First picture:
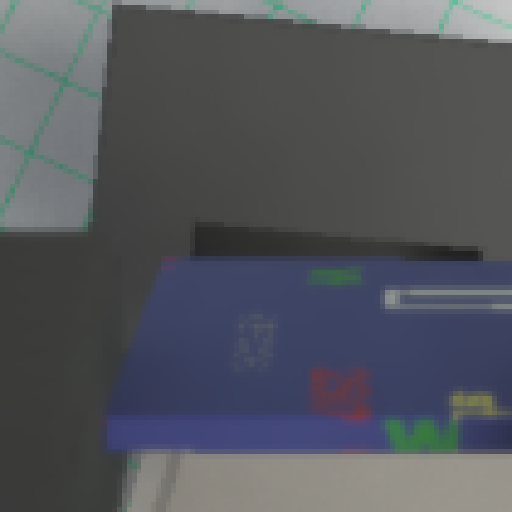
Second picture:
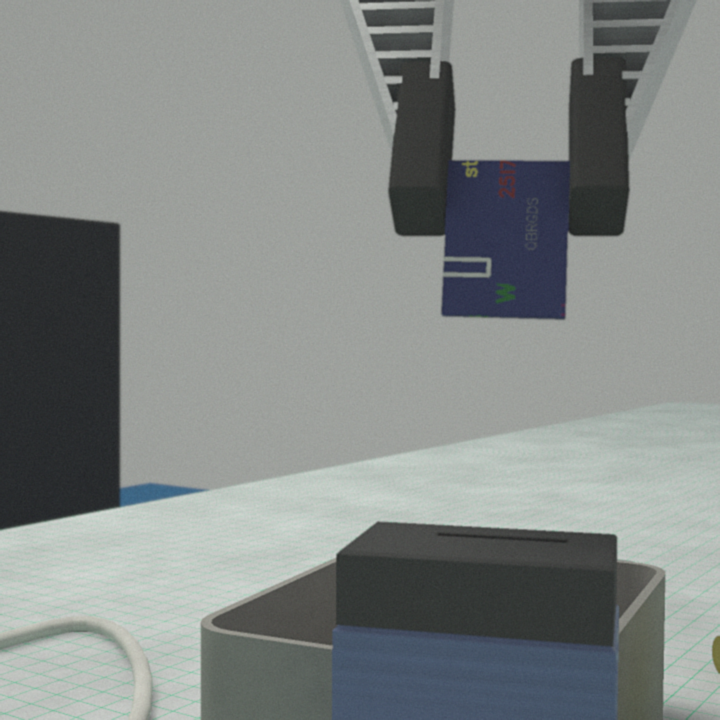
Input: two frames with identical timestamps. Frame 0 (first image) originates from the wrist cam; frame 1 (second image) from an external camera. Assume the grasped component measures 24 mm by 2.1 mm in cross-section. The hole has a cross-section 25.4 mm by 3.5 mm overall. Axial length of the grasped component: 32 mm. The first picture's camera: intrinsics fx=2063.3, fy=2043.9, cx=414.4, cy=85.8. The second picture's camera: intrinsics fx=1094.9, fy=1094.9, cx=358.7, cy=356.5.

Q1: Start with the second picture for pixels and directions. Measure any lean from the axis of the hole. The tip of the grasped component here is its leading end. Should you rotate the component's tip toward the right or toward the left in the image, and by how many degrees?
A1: Toward the right, 2°
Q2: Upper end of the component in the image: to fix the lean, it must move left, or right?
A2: left
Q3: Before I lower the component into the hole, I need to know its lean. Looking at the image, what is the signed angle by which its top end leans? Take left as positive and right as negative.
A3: -2°
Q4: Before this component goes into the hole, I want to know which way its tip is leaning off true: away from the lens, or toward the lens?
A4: Toward the lens
